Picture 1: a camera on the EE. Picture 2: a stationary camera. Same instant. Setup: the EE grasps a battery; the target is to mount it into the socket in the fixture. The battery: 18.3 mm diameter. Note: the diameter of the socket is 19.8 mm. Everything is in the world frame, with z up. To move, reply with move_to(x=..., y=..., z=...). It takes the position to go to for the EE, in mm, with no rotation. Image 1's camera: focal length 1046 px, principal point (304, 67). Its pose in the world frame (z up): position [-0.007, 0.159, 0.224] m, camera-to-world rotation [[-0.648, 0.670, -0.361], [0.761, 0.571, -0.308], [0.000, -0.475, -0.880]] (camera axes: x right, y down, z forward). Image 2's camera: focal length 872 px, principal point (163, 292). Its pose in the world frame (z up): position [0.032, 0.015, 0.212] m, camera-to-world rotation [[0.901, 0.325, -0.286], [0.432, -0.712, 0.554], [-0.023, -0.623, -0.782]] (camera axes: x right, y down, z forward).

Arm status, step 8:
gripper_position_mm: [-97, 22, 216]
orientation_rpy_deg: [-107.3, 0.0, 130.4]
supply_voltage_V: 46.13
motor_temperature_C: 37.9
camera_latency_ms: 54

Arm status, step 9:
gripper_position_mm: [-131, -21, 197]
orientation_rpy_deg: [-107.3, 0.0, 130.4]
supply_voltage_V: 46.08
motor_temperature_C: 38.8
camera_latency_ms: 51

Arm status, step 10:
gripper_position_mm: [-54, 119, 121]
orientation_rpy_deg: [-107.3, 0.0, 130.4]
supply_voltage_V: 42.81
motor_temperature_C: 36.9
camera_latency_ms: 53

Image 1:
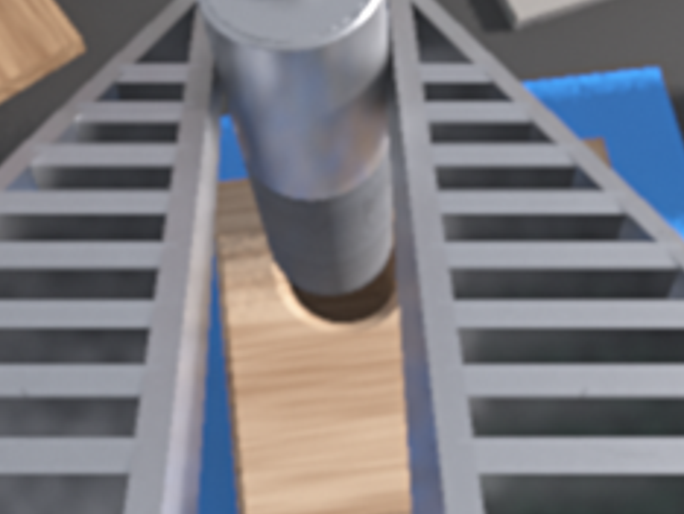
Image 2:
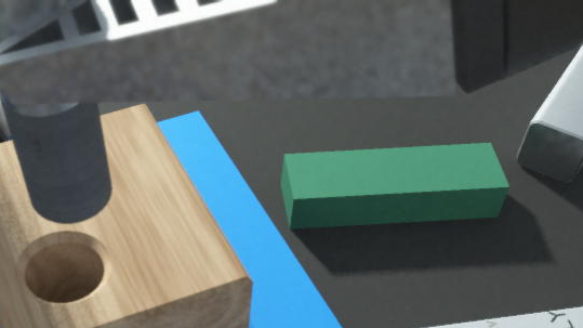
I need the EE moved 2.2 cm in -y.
move_to(x=-54, y=97, z=121)

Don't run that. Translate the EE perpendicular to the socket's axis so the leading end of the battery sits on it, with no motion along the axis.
move_to(x=-59, y=118, z=121)
